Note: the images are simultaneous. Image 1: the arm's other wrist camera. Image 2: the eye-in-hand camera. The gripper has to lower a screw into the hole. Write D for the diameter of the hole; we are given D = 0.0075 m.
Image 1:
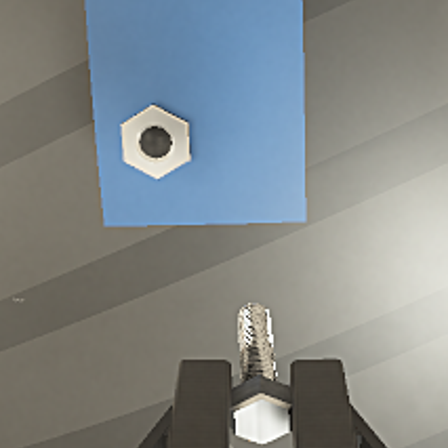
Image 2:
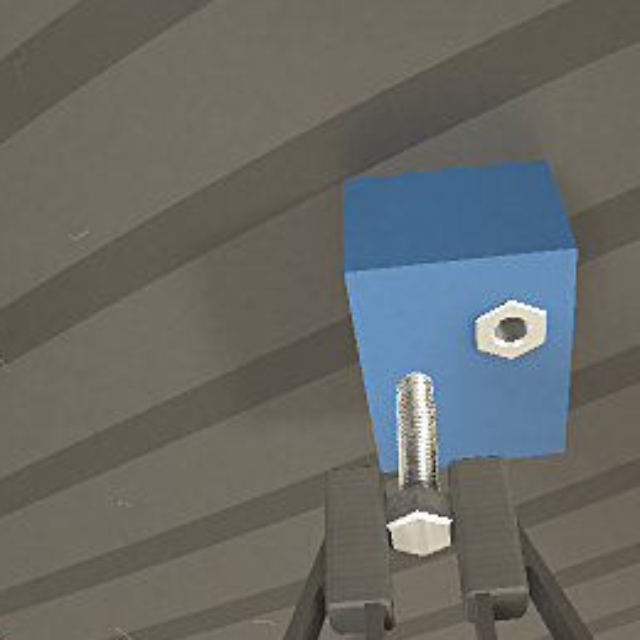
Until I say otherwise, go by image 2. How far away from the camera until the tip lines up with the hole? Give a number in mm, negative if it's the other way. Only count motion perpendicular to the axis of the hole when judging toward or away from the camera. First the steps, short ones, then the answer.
Image 2: tip at (414, 384), hole at (511, 332)
Image 1: tip at (253, 315), hole at (155, 143)
Let g be the gap along the axis, d the offset away from image 2's camera, and s the offset to the right in image 2
s ≈ -19.4 mm
In image 2 it looks 5.1 mm out along the axis: 0.71 g + 0.71 d + 0.05 s = 5.1
In image 1 it looks 22.1 mm out along the axis: 0.31 g - 0.81 d + 0.49 s = 22.1
Solving: g = 34.4 mm, d = -25.9 mm
Answer: 25.9

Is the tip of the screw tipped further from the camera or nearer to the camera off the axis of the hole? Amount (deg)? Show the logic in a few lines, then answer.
If it were straight, the screw would be seen about 47° from end-on
It's seen about 45° from end-on
Its rear end leans 47 - 45 = 2° nearer to the camera, so its tip points further from the camera
Answer: further, 2°

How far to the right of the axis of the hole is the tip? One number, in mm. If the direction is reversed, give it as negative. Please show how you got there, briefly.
Tip at (414, 384), hole at (511, 332)
Gap along the axis ≈ 34.4 mm
Pushed straight in, it lands at (402, 254)
Its miss has a component of 95.1 px to the left
Scale that way ≈ 4.9 px/mm
Offset = 95.1 / 4.9 = 19.4 mm
Answer: -19.4
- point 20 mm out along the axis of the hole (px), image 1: (142, 172)
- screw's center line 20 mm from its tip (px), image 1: (258, 380)
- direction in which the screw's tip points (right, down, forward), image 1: [-0.04, -0.29, 0.96]
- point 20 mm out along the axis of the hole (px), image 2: (526, 401)
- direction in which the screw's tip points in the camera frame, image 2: [-0.05, -0.65, 0.76]
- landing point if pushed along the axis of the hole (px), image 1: (254, 241)

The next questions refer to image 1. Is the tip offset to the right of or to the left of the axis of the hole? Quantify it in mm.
right, 26.0 mm

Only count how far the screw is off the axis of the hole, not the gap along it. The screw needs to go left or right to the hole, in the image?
Left
